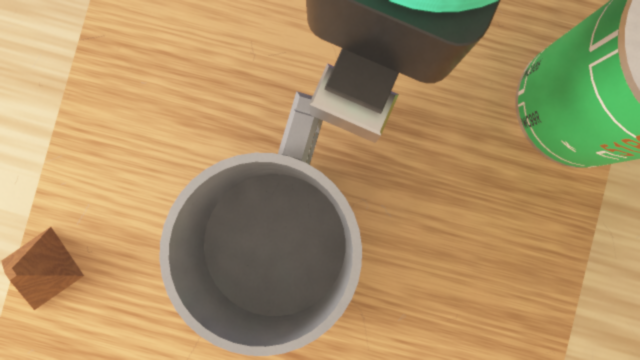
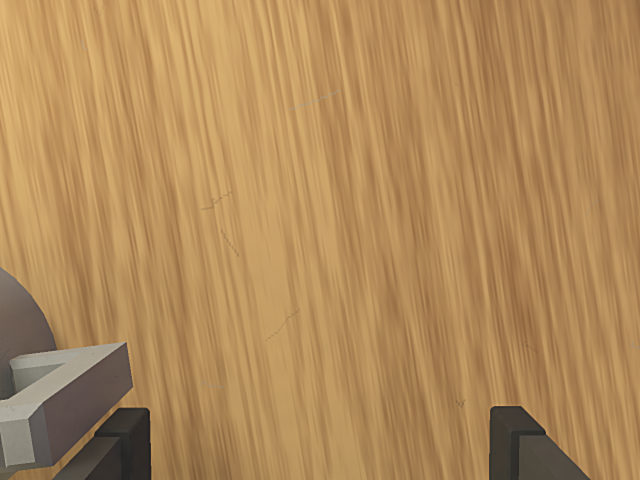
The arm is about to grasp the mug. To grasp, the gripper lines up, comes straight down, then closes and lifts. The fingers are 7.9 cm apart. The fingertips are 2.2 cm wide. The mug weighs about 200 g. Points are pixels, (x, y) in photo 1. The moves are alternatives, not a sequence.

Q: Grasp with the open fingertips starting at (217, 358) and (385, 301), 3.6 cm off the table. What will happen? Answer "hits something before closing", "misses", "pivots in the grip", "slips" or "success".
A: slips

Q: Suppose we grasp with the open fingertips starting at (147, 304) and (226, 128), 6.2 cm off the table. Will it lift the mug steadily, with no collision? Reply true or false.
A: false

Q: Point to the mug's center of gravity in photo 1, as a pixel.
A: (273, 234)

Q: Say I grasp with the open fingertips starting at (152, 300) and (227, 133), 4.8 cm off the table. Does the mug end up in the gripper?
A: No.

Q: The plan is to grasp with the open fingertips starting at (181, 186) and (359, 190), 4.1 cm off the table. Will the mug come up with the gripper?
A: Yes.

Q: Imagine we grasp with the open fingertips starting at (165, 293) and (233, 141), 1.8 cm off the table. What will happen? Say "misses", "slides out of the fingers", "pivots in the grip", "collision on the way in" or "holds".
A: slides out of the fingers

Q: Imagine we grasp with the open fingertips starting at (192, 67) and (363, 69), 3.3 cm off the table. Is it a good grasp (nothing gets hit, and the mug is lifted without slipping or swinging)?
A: No

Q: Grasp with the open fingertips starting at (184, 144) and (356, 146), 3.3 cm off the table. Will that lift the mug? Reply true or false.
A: true

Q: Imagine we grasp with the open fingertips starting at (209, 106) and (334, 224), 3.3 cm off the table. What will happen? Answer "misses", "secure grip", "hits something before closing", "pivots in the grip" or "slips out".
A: hits something before closing

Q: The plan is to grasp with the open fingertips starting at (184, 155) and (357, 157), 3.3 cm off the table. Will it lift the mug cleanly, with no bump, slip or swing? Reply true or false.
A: true

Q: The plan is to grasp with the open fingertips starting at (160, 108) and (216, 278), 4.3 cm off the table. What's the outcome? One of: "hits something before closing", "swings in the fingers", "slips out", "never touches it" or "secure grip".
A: hits something before closing
